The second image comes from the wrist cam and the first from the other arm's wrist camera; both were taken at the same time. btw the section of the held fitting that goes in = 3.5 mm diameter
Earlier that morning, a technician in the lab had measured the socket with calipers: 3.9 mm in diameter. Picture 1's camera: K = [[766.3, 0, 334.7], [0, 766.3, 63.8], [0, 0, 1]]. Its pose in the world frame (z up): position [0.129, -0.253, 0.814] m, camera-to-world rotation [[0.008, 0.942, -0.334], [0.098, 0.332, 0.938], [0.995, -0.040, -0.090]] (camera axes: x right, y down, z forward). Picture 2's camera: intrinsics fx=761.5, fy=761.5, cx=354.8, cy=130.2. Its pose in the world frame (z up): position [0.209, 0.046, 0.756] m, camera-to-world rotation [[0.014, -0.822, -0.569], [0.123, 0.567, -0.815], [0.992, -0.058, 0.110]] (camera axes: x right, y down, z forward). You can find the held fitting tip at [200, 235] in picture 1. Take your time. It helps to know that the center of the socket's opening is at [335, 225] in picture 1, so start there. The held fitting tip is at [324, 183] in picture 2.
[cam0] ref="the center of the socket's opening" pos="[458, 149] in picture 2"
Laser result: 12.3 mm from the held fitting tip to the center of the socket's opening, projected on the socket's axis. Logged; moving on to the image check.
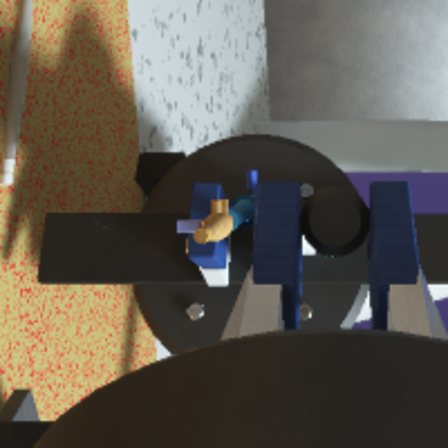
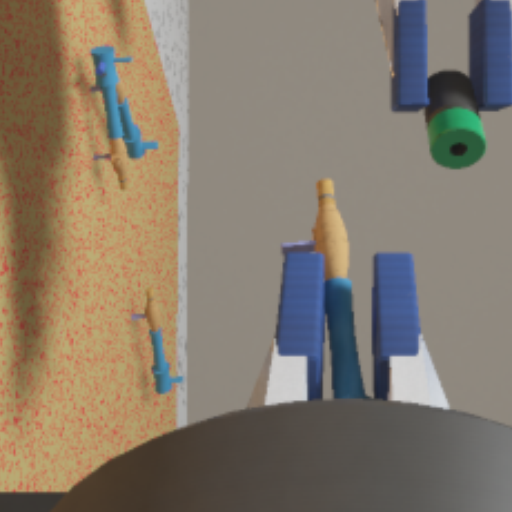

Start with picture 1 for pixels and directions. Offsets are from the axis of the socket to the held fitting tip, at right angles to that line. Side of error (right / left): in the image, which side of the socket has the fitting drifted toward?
Left
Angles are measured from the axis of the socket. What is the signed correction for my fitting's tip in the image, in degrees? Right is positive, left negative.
6°
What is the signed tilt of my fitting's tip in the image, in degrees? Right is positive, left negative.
-6°
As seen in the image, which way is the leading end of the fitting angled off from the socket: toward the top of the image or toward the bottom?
bottom
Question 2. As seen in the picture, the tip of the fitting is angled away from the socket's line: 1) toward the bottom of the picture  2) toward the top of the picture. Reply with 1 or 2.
1
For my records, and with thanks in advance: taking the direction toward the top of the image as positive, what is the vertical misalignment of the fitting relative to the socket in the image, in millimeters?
-1.7 mm
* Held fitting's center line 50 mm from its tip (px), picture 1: [247, 208]
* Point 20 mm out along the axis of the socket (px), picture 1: [335, 229]
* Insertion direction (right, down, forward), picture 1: [0.00, -0.25, -0.97]
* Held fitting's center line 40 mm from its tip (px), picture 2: [345, 363]
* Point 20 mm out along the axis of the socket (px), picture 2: [470, 213]
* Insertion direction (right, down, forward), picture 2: [-0.02, -0.64, 0.77]
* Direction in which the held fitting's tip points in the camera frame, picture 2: [-0.12, -0.77, 0.63]
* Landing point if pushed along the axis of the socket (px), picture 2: [324, 145]
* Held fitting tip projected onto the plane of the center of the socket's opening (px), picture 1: [190, 233]
